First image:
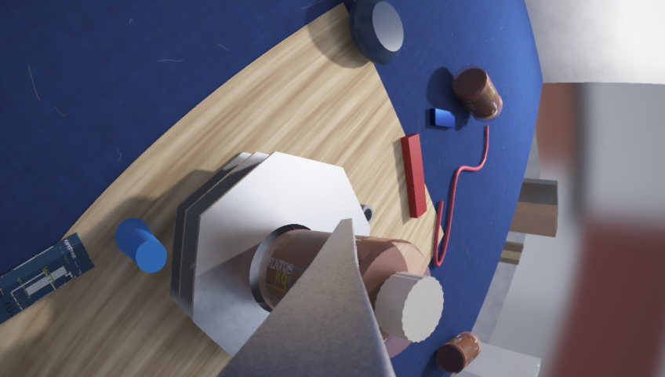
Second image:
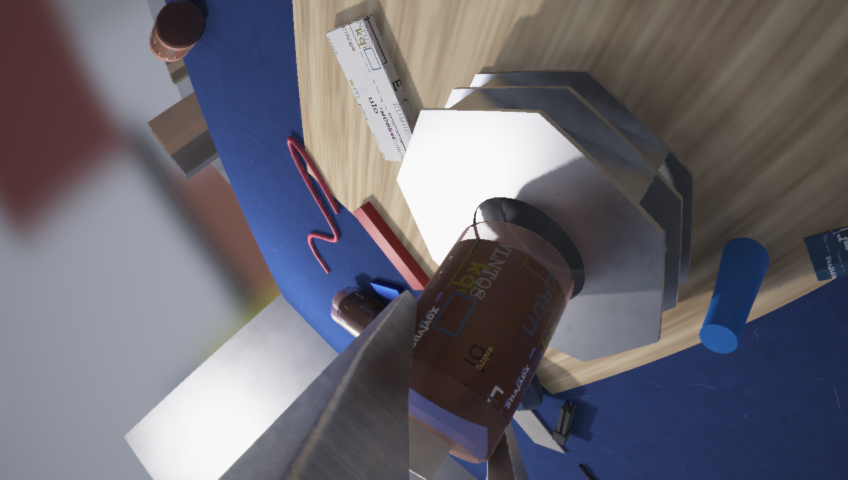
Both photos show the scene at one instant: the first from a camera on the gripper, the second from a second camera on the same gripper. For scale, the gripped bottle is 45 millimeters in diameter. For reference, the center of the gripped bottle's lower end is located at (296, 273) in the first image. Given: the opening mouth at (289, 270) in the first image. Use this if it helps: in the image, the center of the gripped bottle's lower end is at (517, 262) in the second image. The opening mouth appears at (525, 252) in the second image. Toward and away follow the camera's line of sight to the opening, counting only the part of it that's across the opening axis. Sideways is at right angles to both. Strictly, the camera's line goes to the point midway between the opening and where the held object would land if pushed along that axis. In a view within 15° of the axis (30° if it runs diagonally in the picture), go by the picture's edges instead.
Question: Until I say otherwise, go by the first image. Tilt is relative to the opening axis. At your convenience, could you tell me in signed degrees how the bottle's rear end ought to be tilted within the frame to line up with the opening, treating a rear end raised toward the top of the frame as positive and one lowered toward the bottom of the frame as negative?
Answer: -2.4°

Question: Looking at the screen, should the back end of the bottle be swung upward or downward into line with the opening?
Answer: downward

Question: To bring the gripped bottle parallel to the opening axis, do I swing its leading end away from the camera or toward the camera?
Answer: toward

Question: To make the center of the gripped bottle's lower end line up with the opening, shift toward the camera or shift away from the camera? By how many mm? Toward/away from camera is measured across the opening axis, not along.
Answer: 0.1 mm toward
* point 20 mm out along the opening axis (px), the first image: (315, 281)
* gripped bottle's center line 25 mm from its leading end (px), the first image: (325, 282)
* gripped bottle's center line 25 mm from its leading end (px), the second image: (485, 318)
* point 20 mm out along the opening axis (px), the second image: (493, 289)
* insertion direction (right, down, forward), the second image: [0.66, -0.61, 0.43]
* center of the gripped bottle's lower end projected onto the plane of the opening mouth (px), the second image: (525, 252)
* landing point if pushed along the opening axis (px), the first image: (290, 270)
